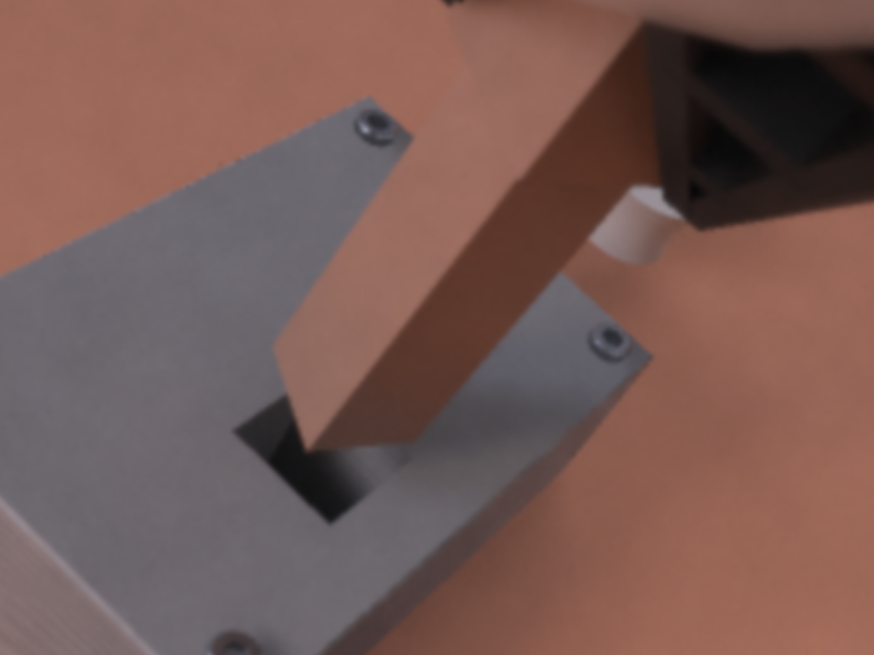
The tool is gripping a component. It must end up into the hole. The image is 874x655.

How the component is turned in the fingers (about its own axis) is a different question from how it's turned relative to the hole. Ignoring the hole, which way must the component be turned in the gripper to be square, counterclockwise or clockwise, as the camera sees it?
It must be turned counterclockwise in the gripper.

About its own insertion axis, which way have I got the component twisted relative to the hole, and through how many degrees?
Clockwise, through 29 degrees.

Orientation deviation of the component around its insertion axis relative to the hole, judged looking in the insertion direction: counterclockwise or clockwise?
clockwise

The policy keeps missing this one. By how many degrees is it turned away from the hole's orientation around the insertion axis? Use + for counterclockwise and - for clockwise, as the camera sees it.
-29°

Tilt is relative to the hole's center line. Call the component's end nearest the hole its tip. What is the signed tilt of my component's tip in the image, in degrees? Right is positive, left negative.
-4°

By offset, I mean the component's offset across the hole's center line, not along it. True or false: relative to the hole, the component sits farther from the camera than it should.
True

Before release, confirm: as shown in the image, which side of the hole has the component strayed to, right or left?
Left

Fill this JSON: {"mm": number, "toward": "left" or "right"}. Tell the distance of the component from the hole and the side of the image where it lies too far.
{"mm": 1.2, "toward": "left"}
